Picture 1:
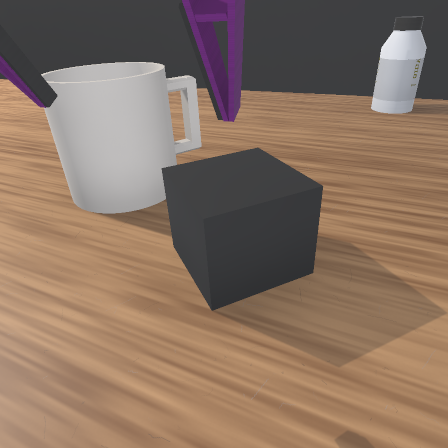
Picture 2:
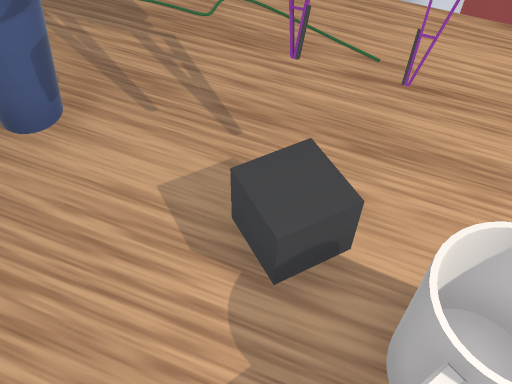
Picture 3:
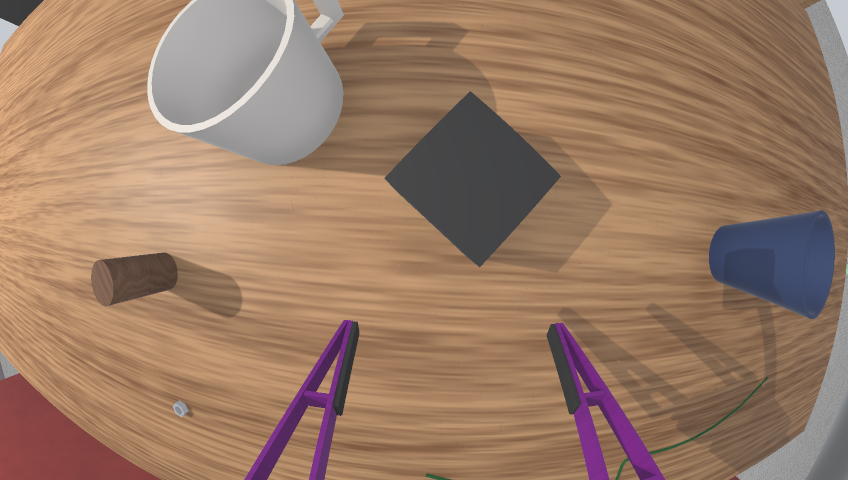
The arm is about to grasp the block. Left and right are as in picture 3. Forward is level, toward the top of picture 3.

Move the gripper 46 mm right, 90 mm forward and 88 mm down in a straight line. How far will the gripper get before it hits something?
About 70 mm
